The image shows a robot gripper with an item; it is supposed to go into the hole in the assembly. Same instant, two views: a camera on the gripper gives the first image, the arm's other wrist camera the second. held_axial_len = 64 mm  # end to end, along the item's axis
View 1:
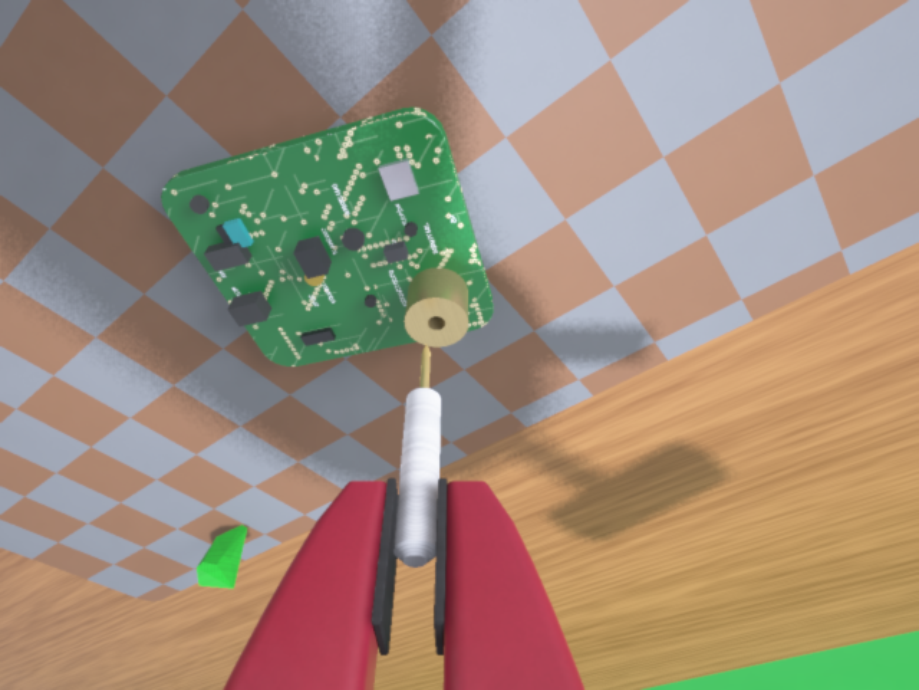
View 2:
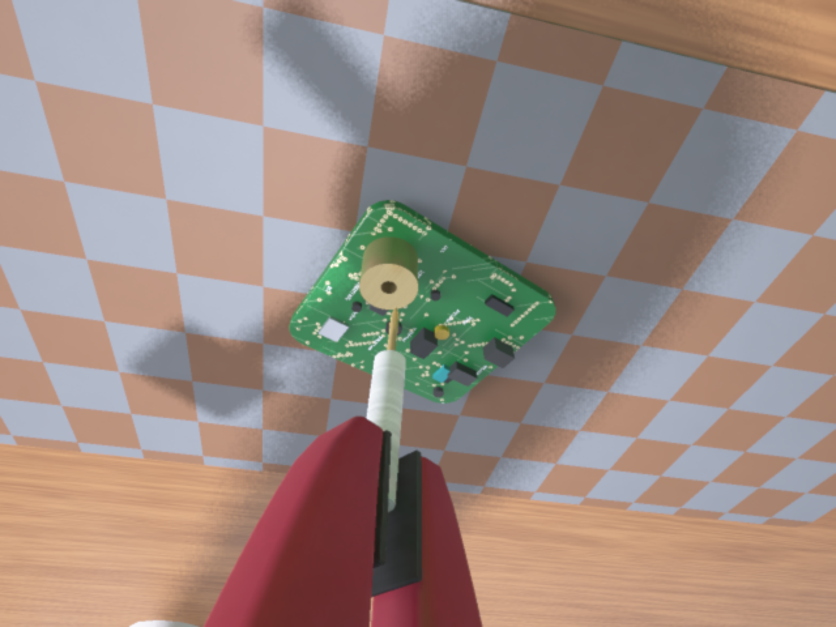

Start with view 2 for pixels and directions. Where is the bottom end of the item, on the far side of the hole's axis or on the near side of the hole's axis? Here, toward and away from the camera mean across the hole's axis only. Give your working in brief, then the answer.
View 2: tip at (395, 307), hole at (388, 287)
View 1: tip at (426, 344), hole at (436, 323)
Let g be the gap along the axis, d the offset away from view 2's camera, and s the offset to the right in view 2
s ≈ 2.6 mm
In view 2 it looks 5.9 mm out along the axis: 0.63 g + 0.78 d - 0.01 s = 5.9
In view 1 it looks 6.1 mm out along the axis: 0.64 g - 0.5 d + 0.58 s = 6.1
Solving: g = 8.0 mm, d = 1.1 mm
Answer: Far side
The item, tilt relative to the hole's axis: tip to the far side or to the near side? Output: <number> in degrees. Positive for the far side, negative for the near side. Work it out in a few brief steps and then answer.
If it were straight, the item would be seen about 41° from end-on
It's seen about 43° from end-on
Its tail end leans 43 - 41 = 2° to the far side, so its tip points to the near side
Answer: -2
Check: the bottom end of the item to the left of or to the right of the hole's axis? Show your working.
Tip at (395, 307), hole at (388, 287)
Gap along the axis ≈ 8.1 mm
Pushed straight in, it lands at (396, 290)
Its miss has a component of 8.2 px right
Scale that way ≈ 3.17 px/mm
Offset = 8.2 / 3.17 = 2.6 mm
Answer: Right
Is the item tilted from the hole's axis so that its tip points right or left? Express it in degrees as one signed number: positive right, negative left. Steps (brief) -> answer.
Tip at (395, 307)
30 mm back along its center line: (387, 384)
If it were straight, that would be at (392, 383)
The difference has a component of 4.4 px left
At about 3.85 px/mm, that's 4.4 / 3.85 = 1.1 mm
Its tail end leans asin(1.1 / 30) = 2° that way, so its tip points right
Answer: 2
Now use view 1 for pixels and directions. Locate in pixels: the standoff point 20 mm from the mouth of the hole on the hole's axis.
(434, 372)
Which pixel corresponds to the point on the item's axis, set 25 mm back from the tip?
(423, 410)
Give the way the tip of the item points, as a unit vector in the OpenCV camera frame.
[-0.01, -0.64, 0.77]
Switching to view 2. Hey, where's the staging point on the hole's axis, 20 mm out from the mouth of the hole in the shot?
(385, 331)
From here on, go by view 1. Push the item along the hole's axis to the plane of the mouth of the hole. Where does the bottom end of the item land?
(427, 326)
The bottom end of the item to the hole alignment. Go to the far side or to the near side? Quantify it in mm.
Near side, 1.3 mm
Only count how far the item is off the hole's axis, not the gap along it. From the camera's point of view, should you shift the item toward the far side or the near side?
The near side
